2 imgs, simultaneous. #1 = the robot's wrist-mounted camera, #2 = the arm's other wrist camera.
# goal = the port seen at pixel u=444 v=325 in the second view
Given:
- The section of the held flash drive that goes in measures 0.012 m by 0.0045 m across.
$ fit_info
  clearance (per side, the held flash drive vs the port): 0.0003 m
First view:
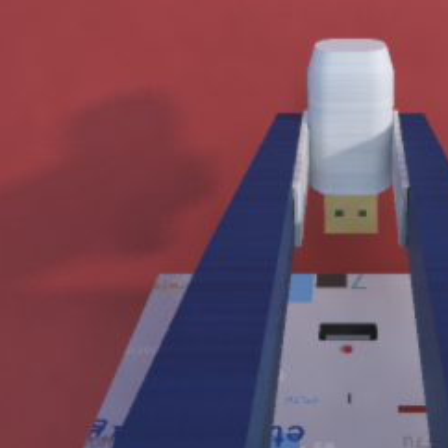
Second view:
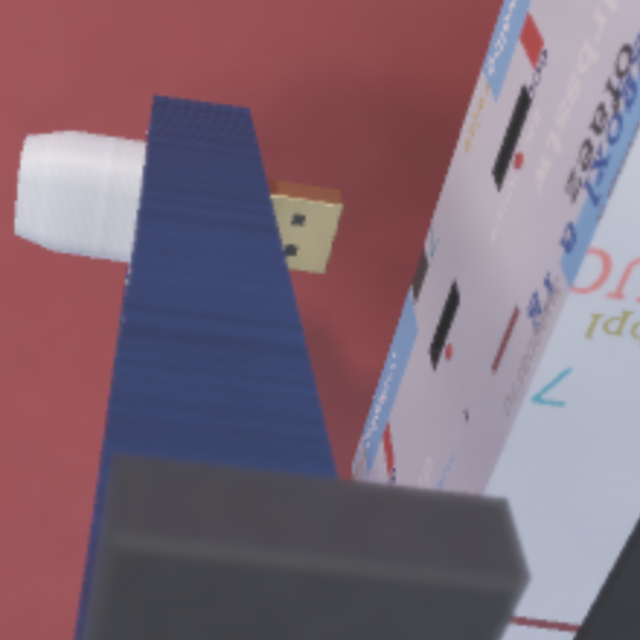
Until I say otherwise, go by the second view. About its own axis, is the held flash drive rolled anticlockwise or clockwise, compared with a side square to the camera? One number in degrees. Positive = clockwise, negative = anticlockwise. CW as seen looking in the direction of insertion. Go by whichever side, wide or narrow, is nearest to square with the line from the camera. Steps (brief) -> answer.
Across its leading end, its midline runs from (324, 265) to (342, 197)
Square to the camera, that would run from (326, 273) to (339, 191)
So it's rolled about 33° clockwise
Answer: 33
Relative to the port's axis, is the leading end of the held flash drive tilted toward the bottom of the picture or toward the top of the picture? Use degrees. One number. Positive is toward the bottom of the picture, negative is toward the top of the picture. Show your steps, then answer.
Leading end at (333, 232)
30 mm back along its center line: (126, 201)
If it were straight, that would be at (126, 201)
The difference has a component of 0.0 px toward the top of the picture
At about 7.01 px/mm, that's 0.0 / 7.01 = 0.0 mm
Its back end leans asin(0.0 / 30) = 0° that way
Answer: 0
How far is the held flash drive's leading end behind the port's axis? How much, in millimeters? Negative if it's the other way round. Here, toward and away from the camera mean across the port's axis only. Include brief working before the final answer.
The second view: leading end at (333, 232), port at (444, 325)
The first view: leading end at (350, 228), port at (348, 331)
Let g be the gap along the axis, d the offset away from the second view's camera, and s the offset downward in the second view
s ≈ -10.4 mm
In the second view it looks 17.1 mm out along the axis: 0.96 g + 0.28 d + 0.01 s = 17.1
In the first view it looks 0.6 mm across the axis (right is positive): -0.56 d - 0.83 s = 0.6
Solving: g = 13.7 mm, d = 14.3 mm
Answer: 14.3
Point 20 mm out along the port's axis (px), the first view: (348, 252)
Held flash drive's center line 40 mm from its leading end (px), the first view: (350, 67)
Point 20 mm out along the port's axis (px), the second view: (294, 303)
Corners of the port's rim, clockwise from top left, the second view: (454, 276), (460, 300), (433, 374), (428, 349)
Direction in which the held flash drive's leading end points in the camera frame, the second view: [0.99, 0.15, 0.04]
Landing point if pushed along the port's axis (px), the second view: (427, 246)
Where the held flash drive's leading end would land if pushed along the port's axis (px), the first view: (350, 278)
